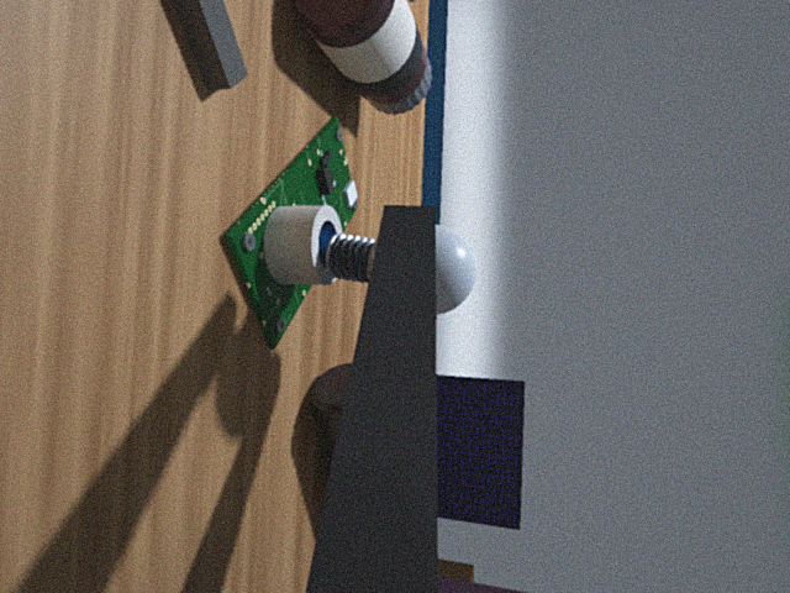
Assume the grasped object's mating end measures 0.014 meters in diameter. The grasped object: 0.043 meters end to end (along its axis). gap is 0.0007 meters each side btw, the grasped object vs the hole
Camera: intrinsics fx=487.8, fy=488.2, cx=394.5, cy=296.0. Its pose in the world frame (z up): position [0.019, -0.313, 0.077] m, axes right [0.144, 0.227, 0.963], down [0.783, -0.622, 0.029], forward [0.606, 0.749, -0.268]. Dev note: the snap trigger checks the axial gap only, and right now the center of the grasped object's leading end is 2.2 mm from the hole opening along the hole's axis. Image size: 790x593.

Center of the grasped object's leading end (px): [334, 255]
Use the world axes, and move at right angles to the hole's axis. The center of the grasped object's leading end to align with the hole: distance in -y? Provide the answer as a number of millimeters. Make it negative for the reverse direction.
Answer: -2
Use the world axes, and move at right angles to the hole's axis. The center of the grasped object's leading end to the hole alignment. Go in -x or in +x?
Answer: -x
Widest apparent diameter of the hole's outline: 50 px
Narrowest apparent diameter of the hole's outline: 20 px
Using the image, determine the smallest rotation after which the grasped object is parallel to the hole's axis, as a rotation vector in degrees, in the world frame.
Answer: [-4, -6, 0]
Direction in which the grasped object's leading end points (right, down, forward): [-0.96, -0.16, 0.25]
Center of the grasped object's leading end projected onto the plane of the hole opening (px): [327, 255]
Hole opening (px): [328, 245]
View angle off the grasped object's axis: 67.9°
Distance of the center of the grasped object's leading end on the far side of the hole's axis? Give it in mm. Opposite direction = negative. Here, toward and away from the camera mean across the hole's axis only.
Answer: -1
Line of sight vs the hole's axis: 66.7°
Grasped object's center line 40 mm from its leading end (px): [465, 275]
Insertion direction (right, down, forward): [-0.96, -0.03, 0.27]
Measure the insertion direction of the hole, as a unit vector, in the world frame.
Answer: [0.00, 0.00, -1.00]
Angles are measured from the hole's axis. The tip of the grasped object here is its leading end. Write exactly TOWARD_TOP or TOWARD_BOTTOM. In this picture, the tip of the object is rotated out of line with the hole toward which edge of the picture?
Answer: TOWARD_TOP
